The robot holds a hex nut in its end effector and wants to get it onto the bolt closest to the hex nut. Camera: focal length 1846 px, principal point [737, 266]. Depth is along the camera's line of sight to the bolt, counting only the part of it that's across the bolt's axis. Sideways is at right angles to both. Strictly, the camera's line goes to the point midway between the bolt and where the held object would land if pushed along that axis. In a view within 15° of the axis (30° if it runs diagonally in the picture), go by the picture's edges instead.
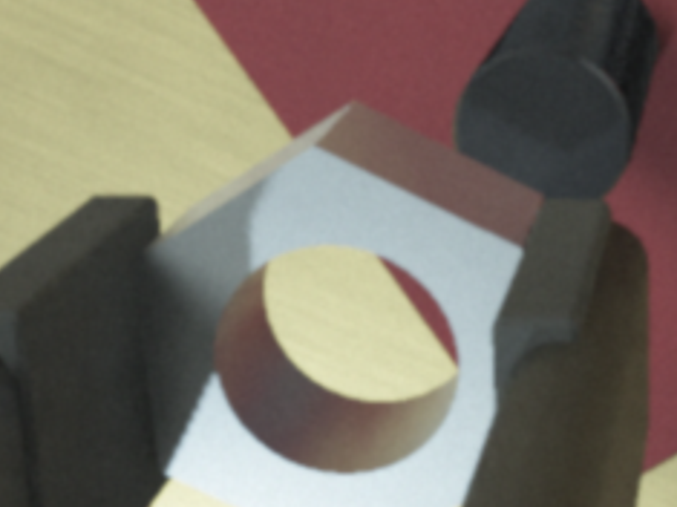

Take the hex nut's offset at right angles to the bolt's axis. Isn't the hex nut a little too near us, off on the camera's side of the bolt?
No

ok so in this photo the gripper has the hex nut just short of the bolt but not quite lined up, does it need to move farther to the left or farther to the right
farther to the right

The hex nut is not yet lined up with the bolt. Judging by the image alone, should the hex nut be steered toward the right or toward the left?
Toward the right

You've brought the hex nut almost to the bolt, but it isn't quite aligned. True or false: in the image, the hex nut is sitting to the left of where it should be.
True
